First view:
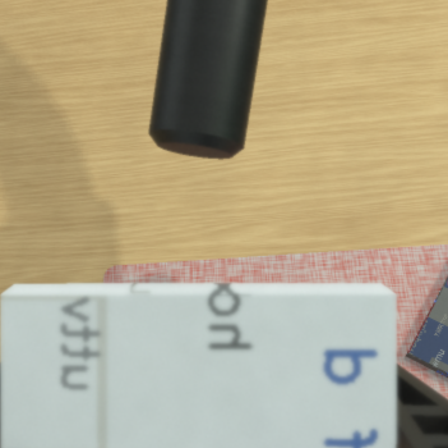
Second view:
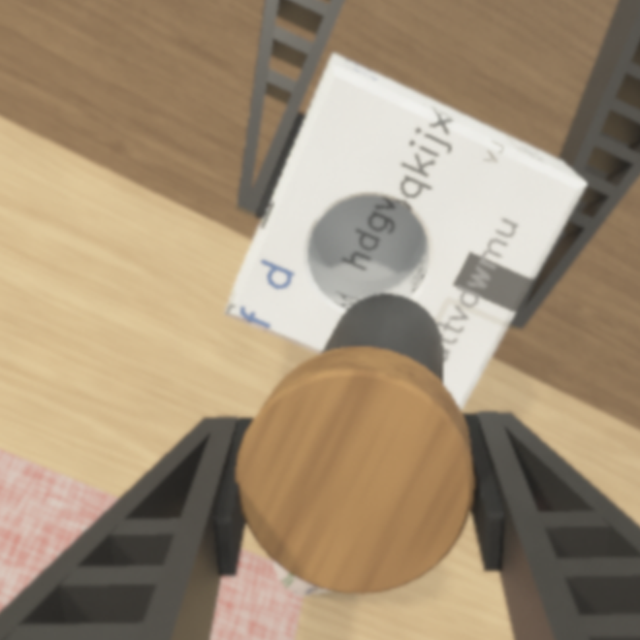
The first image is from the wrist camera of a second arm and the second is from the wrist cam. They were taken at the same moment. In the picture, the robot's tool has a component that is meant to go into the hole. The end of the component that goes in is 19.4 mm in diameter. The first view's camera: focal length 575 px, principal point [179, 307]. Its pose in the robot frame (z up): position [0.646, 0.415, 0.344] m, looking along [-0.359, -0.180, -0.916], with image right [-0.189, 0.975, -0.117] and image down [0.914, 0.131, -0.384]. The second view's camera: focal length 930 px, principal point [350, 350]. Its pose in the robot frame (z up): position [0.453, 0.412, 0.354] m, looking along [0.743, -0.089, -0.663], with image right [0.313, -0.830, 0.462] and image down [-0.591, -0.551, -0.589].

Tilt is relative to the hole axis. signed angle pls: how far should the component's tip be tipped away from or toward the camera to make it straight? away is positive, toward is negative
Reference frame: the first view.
-6.1°
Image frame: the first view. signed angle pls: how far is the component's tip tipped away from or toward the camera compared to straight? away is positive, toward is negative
+6.1°
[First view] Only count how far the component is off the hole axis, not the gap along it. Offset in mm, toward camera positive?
-6 mm
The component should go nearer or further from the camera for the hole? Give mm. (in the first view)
Nearer, 6 mm.
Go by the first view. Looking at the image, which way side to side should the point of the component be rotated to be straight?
Right
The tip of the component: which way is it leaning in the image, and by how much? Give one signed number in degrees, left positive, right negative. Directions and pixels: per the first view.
8.9°
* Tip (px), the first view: [194, 151]
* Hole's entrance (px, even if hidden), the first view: [225, 288]
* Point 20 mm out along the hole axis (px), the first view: [225, 183]
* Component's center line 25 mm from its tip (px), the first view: [214, 21]
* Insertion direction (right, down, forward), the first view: [0.00, 1.00, 0.01]
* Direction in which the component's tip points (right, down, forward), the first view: [-0.15, 0.98, 0.12]
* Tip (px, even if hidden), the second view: [387, 346]
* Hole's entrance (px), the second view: [368, 256]
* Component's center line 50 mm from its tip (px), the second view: [365, 436]
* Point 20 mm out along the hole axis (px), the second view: [370, 288]
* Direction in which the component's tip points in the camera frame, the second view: [0.09, -0.23, 0.97]
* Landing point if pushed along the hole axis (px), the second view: [382, 294]
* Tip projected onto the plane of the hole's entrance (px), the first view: [194, 289]
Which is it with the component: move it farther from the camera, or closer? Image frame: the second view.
Move it closer to the camera, 8 mm.
